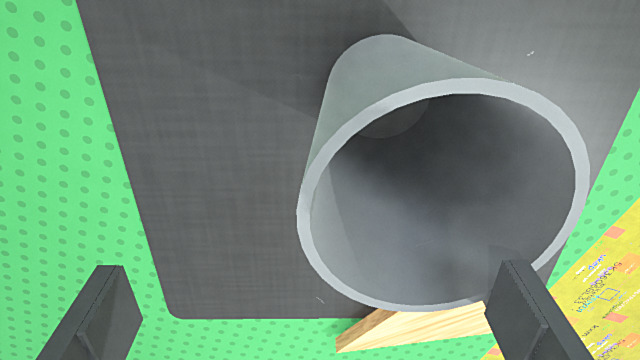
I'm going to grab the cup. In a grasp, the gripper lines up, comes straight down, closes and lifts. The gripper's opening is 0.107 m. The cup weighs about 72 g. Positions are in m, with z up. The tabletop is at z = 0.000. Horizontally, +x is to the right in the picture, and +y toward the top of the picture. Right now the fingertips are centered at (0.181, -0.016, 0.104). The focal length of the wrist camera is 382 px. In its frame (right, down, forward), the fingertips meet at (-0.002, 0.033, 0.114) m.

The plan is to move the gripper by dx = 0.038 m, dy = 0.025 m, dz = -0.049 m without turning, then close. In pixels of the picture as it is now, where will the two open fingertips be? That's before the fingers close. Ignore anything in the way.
(271, 141) and (557, 138)

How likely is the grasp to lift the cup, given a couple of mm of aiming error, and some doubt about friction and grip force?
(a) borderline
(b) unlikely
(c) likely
c

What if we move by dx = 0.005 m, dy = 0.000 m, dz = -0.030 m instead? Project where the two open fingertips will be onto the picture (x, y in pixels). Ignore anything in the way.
(182, 227) and (473, 223)

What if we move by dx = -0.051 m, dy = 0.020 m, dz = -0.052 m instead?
(38, 150) and (319, 148)

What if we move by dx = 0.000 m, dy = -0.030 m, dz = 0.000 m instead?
(157, 352) and (471, 347)

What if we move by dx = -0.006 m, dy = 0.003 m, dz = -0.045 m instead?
(162, 197) and (434, 194)

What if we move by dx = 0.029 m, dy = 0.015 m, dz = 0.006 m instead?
(222, 269) and (621, 264)

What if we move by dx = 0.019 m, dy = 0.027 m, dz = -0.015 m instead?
(198, 188) and (557, 185)
